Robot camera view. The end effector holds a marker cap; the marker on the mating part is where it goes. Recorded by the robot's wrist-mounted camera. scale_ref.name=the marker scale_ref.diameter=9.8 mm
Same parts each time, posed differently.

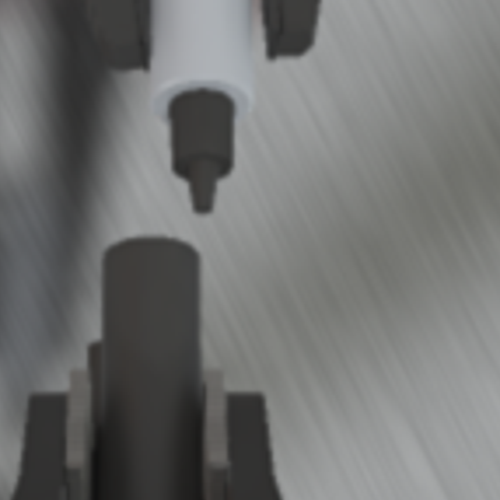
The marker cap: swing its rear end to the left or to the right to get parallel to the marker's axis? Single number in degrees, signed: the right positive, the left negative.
0.0
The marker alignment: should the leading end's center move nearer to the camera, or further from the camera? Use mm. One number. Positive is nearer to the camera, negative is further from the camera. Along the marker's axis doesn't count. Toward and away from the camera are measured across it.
-3
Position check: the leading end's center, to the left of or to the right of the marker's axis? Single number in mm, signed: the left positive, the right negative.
+7
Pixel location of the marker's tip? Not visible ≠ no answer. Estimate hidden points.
[203, 210]

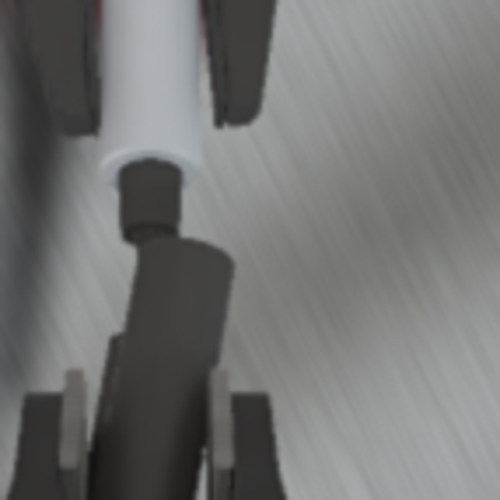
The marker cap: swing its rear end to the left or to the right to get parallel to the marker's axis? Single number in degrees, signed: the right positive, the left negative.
+9.7
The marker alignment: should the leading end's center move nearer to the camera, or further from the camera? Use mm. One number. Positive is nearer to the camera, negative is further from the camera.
-9
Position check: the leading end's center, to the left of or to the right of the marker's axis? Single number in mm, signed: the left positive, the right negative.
-5
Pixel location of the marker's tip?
[150, 277]

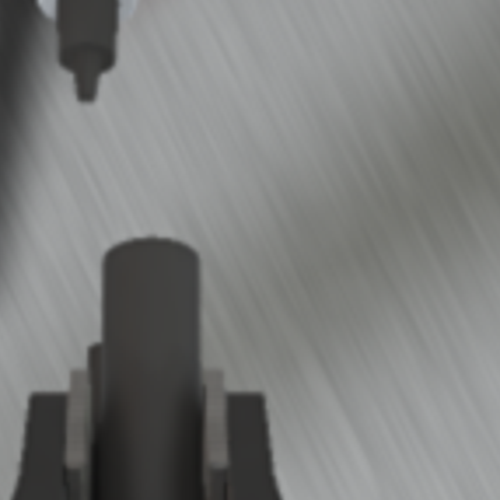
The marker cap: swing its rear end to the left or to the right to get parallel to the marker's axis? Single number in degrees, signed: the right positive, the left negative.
0.0
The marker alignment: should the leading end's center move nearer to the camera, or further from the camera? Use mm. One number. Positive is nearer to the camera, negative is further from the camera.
-6
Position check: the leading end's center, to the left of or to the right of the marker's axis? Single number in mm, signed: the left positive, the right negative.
-9
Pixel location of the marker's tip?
[86, 98]

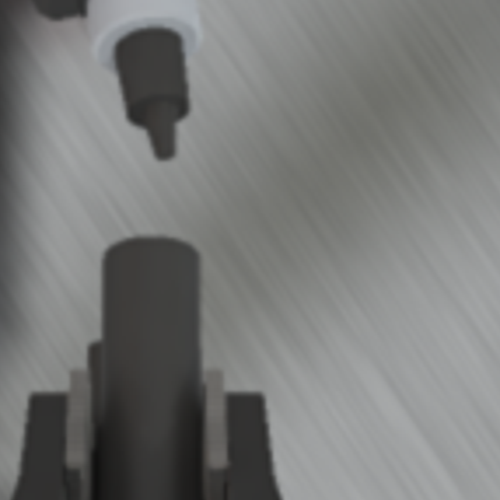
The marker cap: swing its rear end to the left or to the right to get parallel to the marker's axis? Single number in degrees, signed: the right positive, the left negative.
+8.2
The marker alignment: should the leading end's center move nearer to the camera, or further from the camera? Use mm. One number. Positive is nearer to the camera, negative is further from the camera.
+8
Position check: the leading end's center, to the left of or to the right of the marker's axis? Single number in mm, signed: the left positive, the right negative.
+4
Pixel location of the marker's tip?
[165, 155]

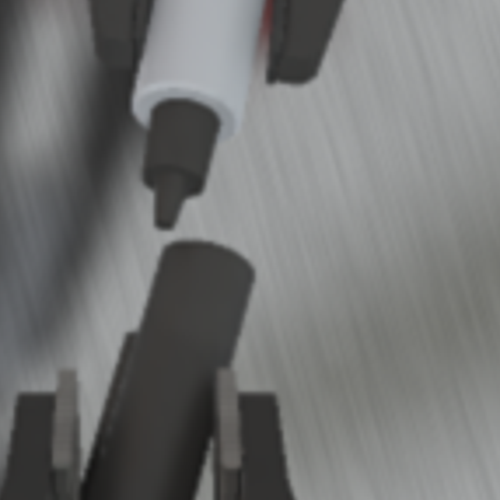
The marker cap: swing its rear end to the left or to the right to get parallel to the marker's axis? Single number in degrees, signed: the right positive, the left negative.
+4.6
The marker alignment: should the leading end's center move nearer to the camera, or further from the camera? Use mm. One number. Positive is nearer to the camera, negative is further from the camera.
+7
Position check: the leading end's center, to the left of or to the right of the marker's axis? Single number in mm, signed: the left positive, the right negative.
-7
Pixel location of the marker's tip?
[164, 225]

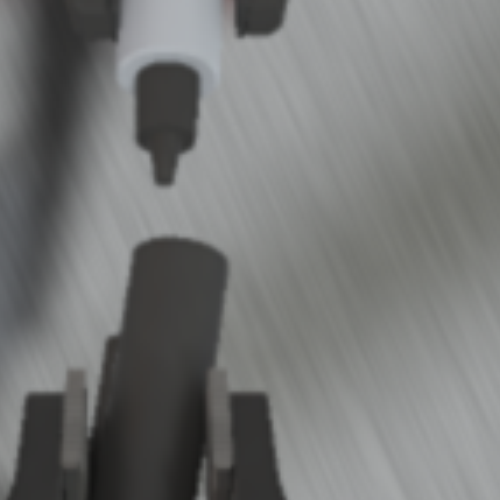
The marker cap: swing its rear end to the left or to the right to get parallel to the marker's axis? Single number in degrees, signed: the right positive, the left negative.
+5.8
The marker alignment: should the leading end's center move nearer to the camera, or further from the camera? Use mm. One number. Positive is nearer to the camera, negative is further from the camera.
-2
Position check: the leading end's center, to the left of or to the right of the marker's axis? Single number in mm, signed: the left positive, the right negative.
-3
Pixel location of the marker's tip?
[163, 182]

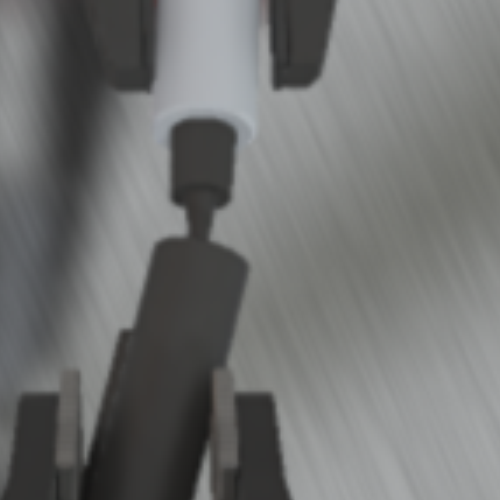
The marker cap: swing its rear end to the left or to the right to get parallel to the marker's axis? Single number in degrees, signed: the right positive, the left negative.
+11.1
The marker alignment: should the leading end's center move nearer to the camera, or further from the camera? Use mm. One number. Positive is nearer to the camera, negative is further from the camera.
-2
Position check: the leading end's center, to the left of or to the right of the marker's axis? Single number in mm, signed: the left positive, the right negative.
0
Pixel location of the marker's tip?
[198, 241]

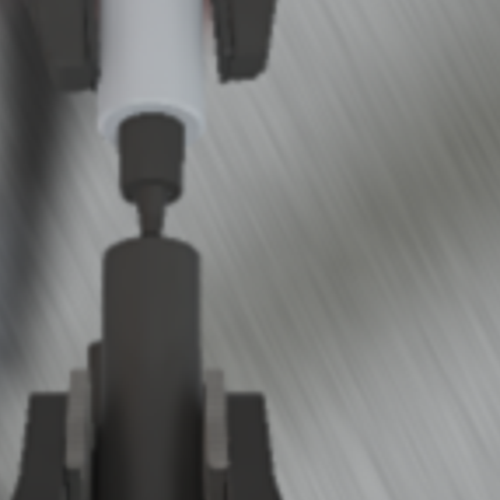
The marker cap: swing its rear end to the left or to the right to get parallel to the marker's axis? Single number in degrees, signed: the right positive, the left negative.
0.0
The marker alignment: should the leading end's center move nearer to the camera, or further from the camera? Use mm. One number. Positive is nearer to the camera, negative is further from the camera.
0
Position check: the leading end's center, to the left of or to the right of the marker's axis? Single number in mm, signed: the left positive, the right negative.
0
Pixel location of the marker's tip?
[151, 236]
